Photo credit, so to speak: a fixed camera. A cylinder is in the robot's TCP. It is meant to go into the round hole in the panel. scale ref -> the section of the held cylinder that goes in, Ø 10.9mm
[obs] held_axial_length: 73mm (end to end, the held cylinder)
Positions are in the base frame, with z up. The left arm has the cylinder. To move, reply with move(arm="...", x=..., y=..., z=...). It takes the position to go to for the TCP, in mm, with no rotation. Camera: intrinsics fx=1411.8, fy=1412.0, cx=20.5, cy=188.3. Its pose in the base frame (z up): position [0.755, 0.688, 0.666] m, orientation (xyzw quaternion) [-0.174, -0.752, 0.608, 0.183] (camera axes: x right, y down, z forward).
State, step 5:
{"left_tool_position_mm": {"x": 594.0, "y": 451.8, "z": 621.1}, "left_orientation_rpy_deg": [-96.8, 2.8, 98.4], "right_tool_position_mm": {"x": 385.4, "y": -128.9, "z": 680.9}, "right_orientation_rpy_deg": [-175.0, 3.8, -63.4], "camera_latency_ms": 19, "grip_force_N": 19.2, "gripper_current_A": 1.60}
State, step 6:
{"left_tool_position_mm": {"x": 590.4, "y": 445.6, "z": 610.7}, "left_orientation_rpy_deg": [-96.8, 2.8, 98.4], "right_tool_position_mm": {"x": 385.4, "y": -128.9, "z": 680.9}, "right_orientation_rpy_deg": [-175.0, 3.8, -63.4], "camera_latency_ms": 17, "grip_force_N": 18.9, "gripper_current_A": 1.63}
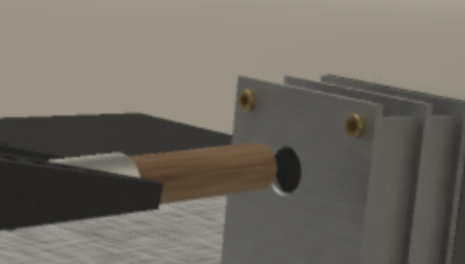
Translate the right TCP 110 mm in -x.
move(arm="right", x=275.4, y=-128.9, z=680.9)
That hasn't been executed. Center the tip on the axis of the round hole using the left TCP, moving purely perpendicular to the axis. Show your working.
Now at {"x": 590.4, "y": 445.6, "z": 610.7}
Move by {"x": 0.0, "y": -11.6, "z": -3.9}
x: 590.4 + 0.0 = 590.4
y: 445.6 - 11.6 = 434.0
z: 610.7 - 3.9 = 606.8
Answer: move(arm="left", x=590.4, y=434.0, z=606.8)
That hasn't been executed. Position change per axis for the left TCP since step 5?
{"x": -3.6, "y": -6.2, "z": -10.4}
